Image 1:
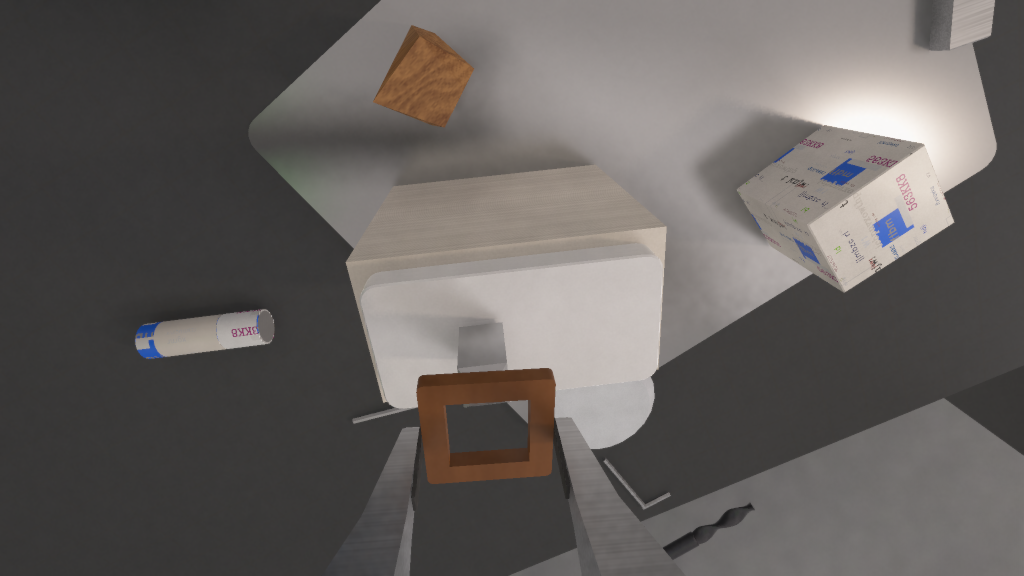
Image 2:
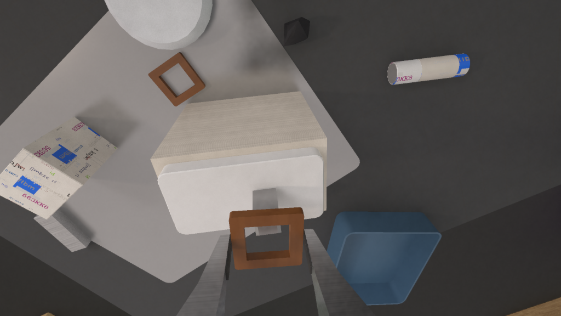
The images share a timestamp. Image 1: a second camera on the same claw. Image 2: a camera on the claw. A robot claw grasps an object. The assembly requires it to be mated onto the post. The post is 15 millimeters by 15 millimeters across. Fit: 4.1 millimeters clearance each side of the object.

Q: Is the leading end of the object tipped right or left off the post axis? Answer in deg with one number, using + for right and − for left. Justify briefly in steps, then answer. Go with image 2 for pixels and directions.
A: Leading end at [267, 235]
10 mm back along its center line: [268, 250]
If it were straight, that would be at [268, 251]
The difference has a component of 0.2 px left
At about 2.01 px/mm, that's 0.2 / 2.01 = 0.1 mm
Its tail end leans asin(0.1 / 10) = 1° that way, so its leading end points right
=> 1
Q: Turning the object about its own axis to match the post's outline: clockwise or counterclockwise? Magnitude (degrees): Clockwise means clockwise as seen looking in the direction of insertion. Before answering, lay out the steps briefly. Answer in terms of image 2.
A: Across its leading end, its midline runs from [232, 238] to [301, 233]
Matched to the post, that would run from [233, 240] to [301, 231]
So it's rolled about 5° clockwise
=> 5 degrees counterclockwise
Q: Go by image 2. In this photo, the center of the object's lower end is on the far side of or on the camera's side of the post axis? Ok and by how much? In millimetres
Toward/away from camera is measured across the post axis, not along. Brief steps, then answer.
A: Image 2: leading end at [267, 235], post at [267, 227]
Image 1: leading end at [487, 421], post at [485, 389]
Let g be the gap along the axis, d the offset away from image 2's camera, and s the offset to the right in image 2
s ≈ -0.4 mm
In image 2 it looks 4.3 mm out along the axis: 0.71 g + 0.7 d = 4.3
In image 1 it looks 9.0 mm out along the axis: 0.62 g - 0.79 d + 0.02 s = 9.0
Solving: g = 9.8 mm, d = -3.7 mm
=> 3.7 mm to the camera's side
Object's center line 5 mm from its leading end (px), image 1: [488, 434]
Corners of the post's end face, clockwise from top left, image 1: [464, 377], [501, 372], [504, 401], [469, 406]
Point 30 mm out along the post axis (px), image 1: [487, 466]
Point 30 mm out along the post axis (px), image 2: [270, 274]
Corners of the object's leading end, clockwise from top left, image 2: [229, 210], [302, 206], [300, 257], [235, 262]
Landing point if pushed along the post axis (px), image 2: [266, 222]
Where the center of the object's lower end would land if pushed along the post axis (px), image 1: [487, 399]
